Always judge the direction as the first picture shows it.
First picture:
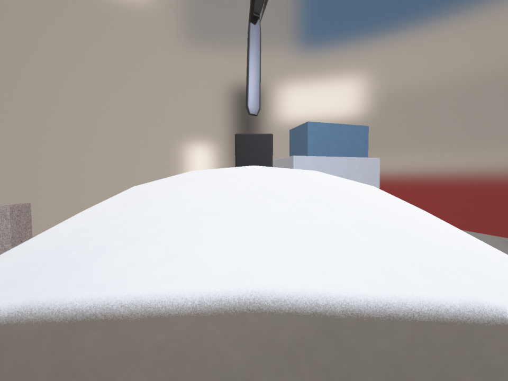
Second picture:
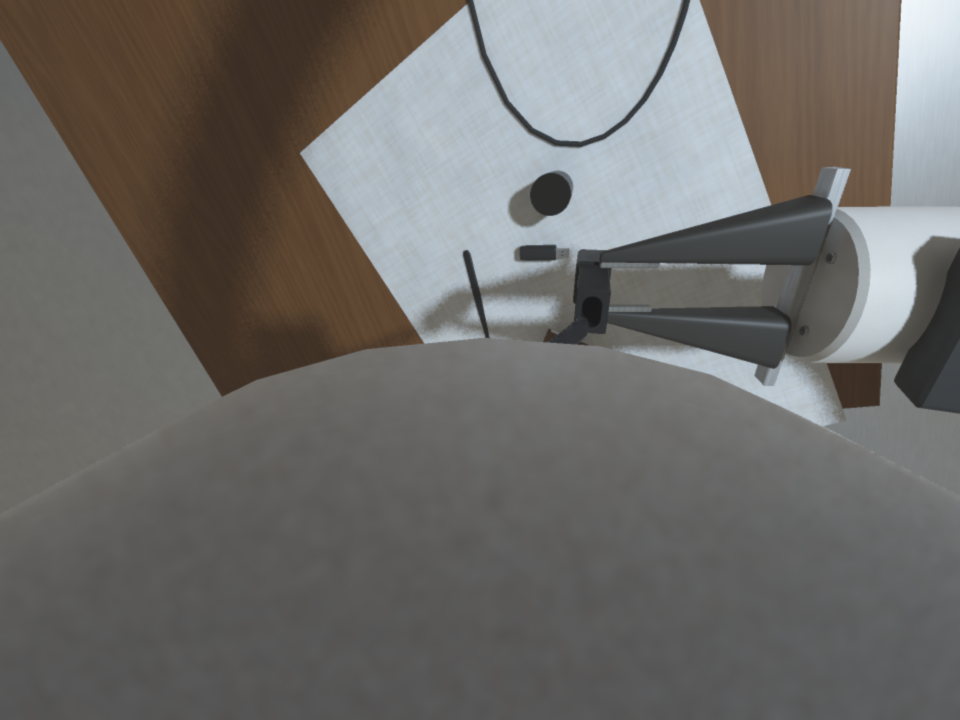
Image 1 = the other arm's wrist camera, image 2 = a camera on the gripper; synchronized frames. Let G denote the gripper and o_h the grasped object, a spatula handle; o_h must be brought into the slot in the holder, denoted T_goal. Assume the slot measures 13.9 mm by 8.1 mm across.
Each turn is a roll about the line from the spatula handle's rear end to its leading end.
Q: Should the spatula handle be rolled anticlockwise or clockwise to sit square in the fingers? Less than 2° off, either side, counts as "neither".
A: Anticlockwise
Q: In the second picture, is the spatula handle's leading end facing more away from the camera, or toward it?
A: Away
